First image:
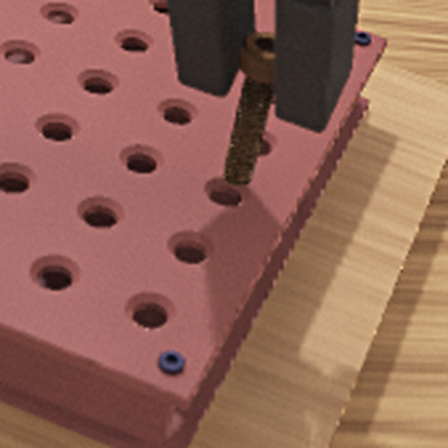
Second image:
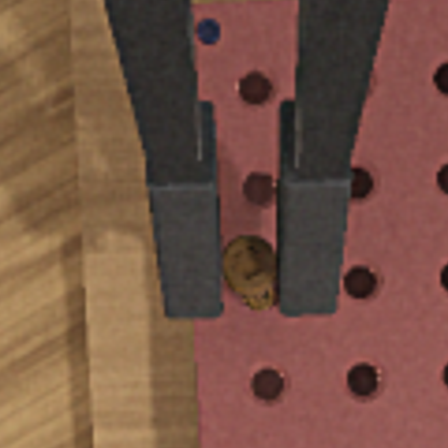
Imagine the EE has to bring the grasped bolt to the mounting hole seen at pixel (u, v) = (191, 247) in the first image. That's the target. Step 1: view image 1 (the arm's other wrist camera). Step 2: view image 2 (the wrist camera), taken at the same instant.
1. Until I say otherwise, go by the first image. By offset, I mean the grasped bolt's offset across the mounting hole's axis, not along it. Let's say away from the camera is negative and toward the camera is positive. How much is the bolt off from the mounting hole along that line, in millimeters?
-19.6 mm
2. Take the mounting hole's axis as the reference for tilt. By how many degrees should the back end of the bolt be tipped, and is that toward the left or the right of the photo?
2°, toward the left.
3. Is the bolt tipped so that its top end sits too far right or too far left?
right
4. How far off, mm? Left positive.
-6.1 mm
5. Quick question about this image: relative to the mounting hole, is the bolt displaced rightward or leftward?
It's displaced rightward.
